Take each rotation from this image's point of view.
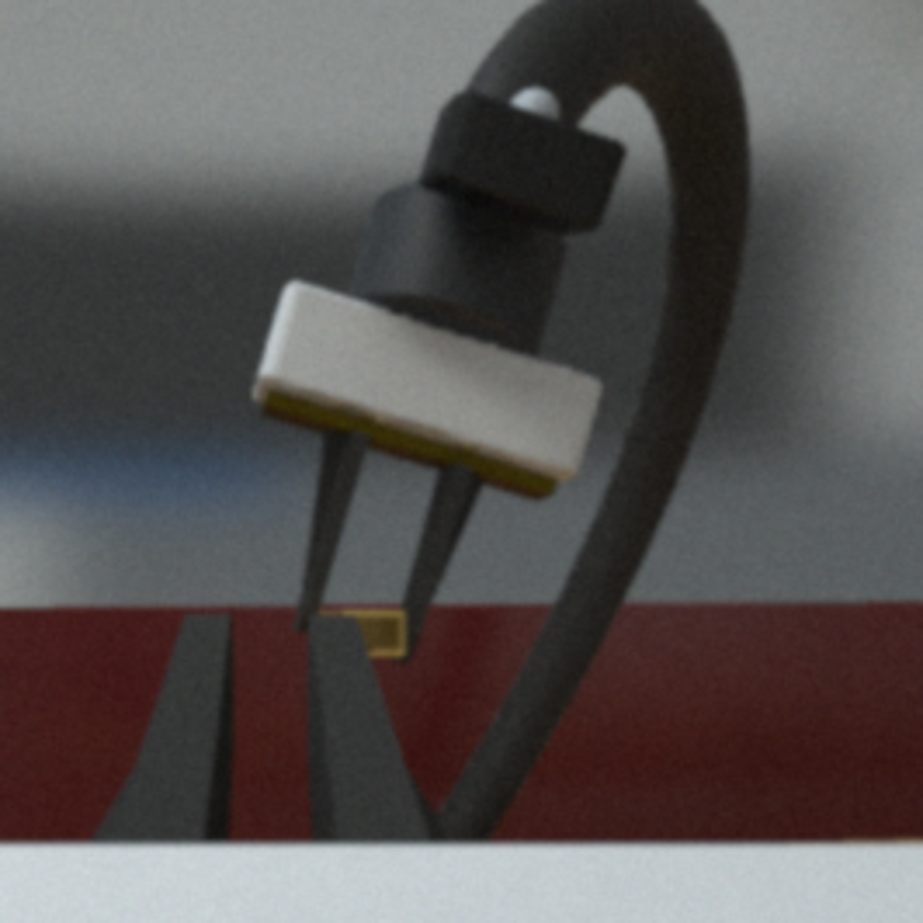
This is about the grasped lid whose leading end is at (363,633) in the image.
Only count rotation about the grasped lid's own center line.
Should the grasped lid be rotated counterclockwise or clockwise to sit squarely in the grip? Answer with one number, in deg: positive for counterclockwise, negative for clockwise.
-17
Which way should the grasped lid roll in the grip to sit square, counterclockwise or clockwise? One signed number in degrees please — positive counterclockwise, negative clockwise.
-17
